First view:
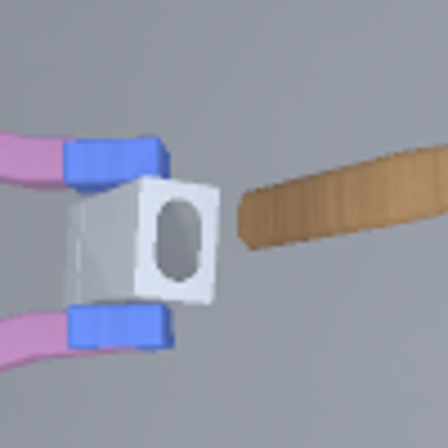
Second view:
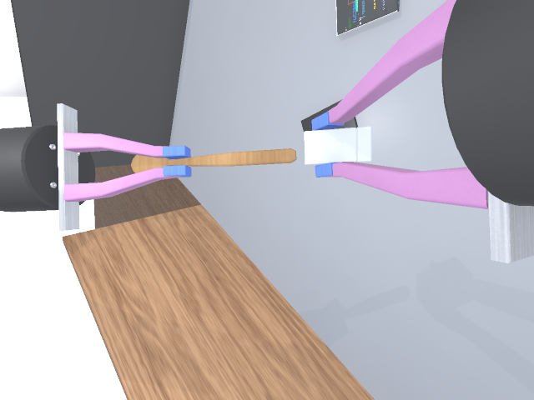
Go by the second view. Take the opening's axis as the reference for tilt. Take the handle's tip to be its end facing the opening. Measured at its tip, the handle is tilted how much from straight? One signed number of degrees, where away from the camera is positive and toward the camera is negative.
-3.2°
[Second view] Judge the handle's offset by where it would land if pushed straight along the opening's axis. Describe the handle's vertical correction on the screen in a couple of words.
Move it up
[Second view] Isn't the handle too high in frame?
No
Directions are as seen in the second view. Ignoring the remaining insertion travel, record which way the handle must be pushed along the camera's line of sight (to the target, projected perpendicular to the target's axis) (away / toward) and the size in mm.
Toward, 10.7 mm
